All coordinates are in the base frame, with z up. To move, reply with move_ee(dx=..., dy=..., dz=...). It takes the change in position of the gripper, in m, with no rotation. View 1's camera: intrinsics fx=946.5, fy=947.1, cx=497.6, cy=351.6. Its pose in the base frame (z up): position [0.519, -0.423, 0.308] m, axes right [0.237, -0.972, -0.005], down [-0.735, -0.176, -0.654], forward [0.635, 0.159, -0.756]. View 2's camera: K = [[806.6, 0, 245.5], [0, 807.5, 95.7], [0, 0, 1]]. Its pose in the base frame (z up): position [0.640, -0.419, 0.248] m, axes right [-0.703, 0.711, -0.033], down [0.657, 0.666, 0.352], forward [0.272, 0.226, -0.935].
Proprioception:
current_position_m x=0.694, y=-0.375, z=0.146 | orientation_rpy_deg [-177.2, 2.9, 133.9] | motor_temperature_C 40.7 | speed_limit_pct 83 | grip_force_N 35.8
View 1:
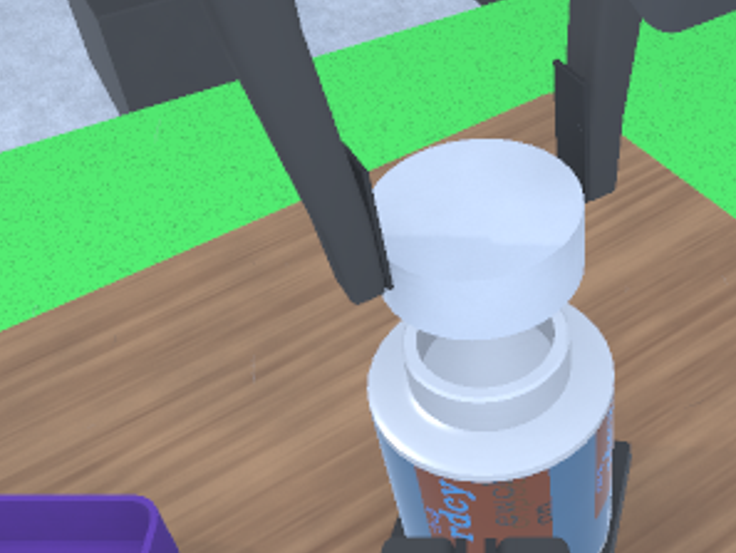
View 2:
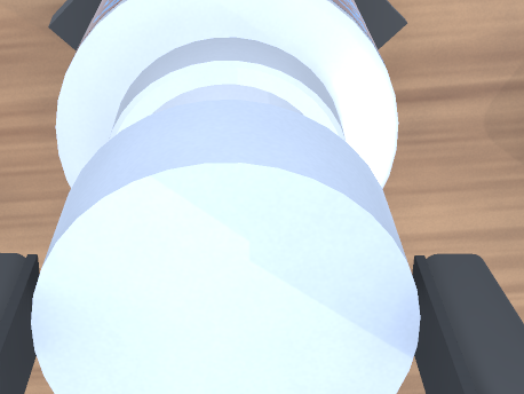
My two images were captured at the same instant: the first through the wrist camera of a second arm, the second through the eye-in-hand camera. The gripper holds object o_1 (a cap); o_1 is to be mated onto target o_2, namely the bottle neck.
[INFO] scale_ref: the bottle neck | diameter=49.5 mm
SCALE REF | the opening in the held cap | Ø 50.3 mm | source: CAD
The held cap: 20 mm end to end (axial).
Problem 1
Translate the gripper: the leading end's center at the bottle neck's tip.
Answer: move_ee(dx=0.002, dy=0.000, dz=-0.030)
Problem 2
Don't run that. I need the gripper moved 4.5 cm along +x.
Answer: move_ee(dx=0.045, dy=0.000, dz=0.000)
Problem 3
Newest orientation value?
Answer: [-177.2, 2.9, 133.9]
